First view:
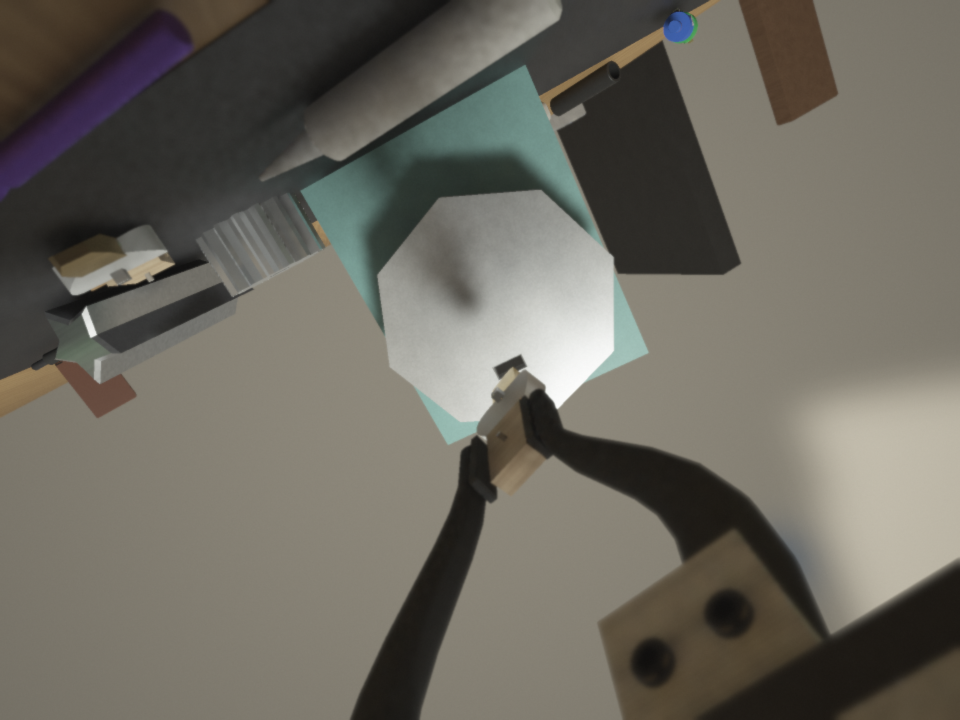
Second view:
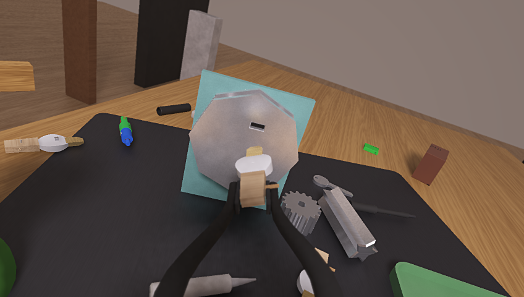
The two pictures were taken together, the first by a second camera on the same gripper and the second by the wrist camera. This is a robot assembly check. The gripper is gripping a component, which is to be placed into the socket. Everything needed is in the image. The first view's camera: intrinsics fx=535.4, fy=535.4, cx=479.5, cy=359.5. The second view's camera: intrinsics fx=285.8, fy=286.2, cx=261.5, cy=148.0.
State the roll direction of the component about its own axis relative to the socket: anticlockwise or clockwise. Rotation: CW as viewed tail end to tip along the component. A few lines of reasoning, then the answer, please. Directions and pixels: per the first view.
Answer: Across its tip, its midline runs from [501, 384] to [512, 371]
Matched to the socket, that would run from [498, 381] to [514, 374]
So it's rolled about 24° anticlockwise
Answer: anticlockwise
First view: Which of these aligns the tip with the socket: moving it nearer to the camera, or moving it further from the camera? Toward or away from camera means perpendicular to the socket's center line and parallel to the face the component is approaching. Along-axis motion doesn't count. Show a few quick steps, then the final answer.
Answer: The first view: tip at [506, 378], socket at [509, 366]
The second view: tip at [255, 147], socket at [257, 126]
Let g be the gap along the axis, d the offset away from the first view's camera, and s the offset to the right in the first view
s ≈ -1.6 mm
In the first view it looks 3.4 mm out along the axis: 0.32 g + 0.95 d + 0.01 s = 3.4
In the second view it looks 14.6 mm out along the axis: 0.4 g - 0.78 d - 0.48 s = 14.6
Solving: g = 25.1 mm, d = -4.9 mm
Answer: further
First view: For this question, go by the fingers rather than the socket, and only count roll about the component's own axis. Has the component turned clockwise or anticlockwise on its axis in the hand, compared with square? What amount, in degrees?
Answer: anticlockwise, 9°
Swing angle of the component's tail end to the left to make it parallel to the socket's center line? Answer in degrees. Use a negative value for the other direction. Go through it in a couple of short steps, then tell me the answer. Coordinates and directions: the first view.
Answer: Tip at [506, 378]
50 mm back along its center line: [516, 450]
If it were straight, that would be at [516, 450]
The difference has a component of 0.0 px to the left
At about 4.27 px/mm, that's 0.0 / 4.27 = 0.0 mm
Its tail end leans asin(0.0 / 50) = 0° that way
Answer: 0
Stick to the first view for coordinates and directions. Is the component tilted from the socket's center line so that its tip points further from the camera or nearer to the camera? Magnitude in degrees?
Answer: 0°
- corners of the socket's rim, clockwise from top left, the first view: [493, 367], [520, 355], [526, 366], [499, 378]
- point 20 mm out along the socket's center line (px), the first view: [512, 386]
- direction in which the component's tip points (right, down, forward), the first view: [0.00, -0.31, 0.95]
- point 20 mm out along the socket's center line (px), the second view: [257, 138]
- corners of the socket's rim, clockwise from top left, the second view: [251, 122], [265, 125], [263, 131], [249, 127]
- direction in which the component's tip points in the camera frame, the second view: [0.00, -0.47, 0.88]
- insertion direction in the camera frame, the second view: [0.00, -0.47, 0.88]
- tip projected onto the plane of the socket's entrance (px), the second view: [255, 132]
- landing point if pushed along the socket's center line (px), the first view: [503, 354]
